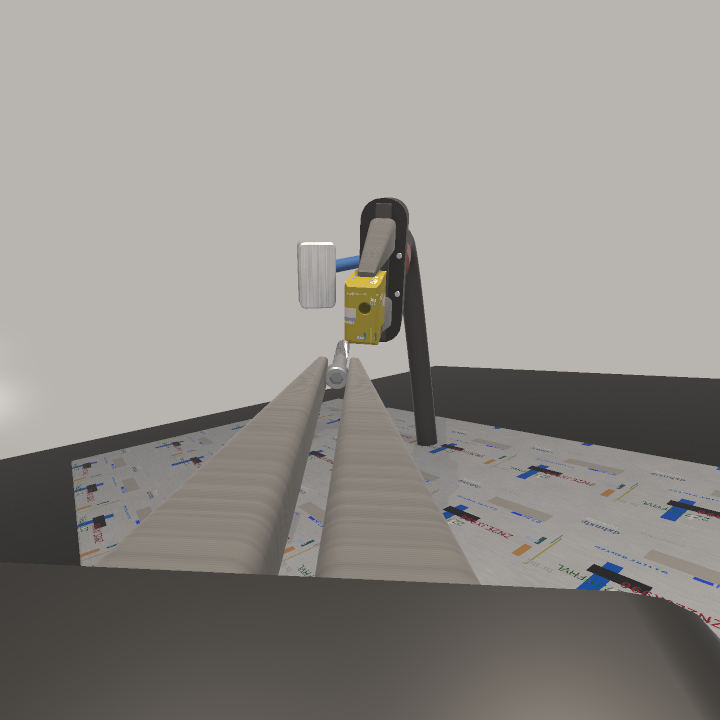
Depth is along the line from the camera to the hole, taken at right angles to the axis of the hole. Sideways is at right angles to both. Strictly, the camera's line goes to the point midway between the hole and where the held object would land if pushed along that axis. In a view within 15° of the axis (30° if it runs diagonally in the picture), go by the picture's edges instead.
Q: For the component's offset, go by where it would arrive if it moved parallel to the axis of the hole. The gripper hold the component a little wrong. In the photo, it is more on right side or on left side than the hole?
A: Left side
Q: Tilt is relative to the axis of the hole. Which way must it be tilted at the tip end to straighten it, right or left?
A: right
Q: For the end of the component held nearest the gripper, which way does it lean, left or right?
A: right
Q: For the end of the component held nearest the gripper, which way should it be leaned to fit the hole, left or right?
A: left
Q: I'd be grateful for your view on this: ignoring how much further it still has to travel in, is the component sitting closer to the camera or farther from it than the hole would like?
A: farther
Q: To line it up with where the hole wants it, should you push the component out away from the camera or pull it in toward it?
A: Pull in
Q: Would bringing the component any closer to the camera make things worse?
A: No
